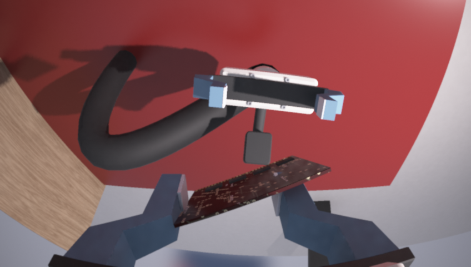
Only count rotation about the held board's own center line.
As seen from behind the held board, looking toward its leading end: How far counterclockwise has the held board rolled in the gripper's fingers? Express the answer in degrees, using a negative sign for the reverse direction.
19

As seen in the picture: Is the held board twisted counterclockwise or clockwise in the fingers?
Counterclockwise
